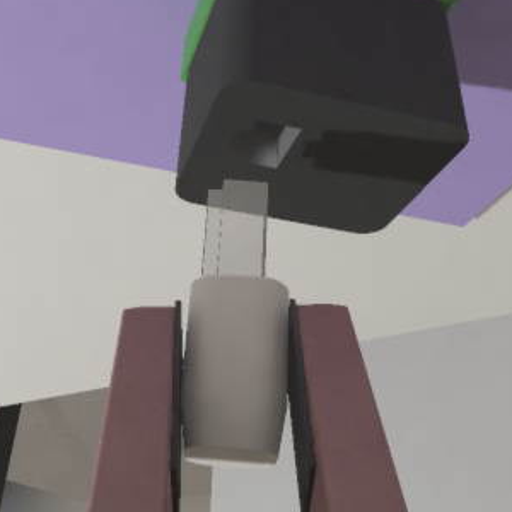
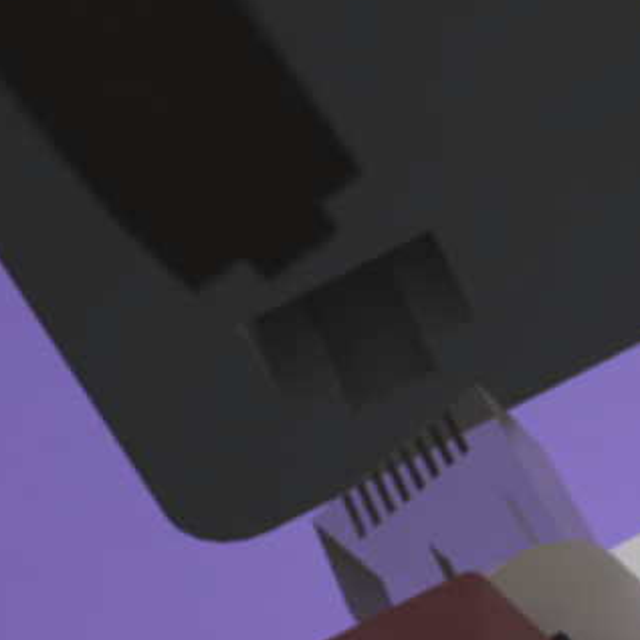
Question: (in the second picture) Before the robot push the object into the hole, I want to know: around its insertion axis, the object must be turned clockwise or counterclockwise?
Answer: Clockwise
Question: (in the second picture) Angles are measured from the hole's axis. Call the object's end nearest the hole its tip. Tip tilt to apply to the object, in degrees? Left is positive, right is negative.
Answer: -2.4°
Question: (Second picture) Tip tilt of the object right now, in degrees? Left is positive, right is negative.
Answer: +2.4°
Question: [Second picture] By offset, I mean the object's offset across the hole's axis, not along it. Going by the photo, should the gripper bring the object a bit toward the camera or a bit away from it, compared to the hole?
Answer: A bit toward the camera, 3.6 mm.
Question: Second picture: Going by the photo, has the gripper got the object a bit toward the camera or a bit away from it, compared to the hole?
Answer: A bit away from the camera, 3.6 mm.
